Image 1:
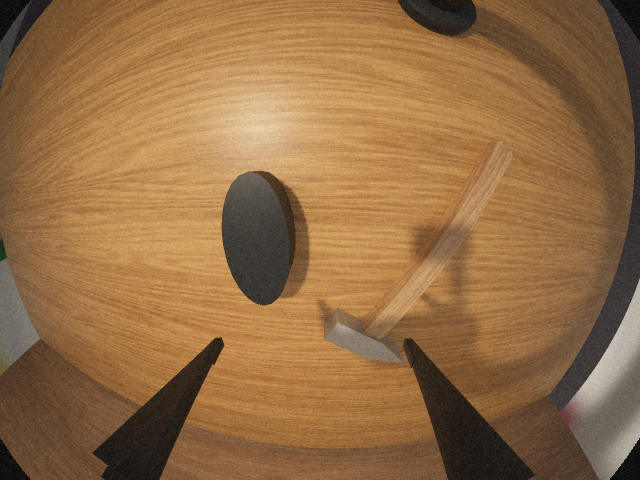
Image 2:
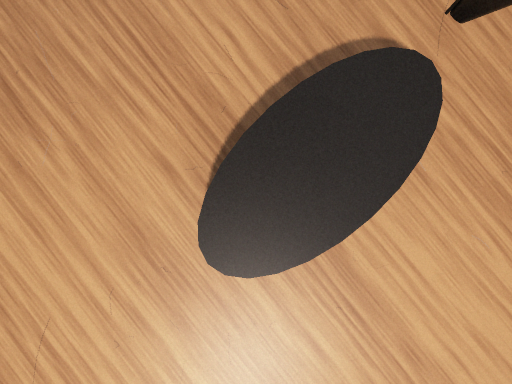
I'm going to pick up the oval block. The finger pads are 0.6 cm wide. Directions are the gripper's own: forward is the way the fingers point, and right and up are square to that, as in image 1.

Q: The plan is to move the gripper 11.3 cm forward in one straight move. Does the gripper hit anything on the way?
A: Yes.
